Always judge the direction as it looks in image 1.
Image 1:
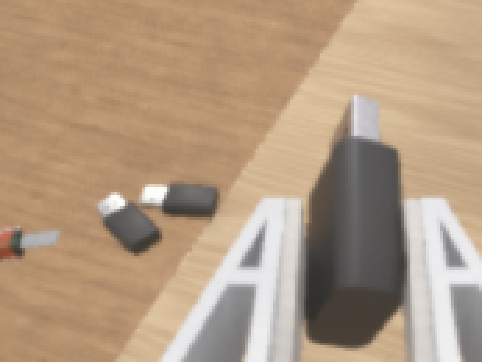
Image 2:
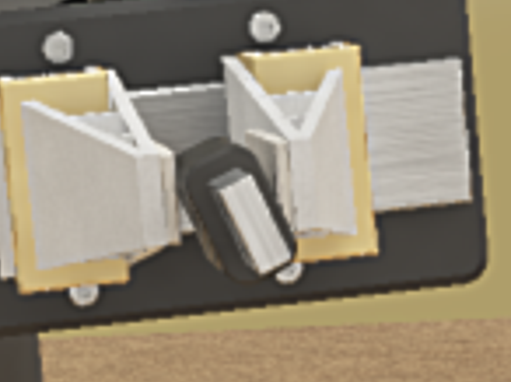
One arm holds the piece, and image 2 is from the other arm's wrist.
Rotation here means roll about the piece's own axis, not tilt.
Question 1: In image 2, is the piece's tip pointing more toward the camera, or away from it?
Toward

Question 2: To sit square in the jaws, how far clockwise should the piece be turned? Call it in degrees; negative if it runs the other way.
-20
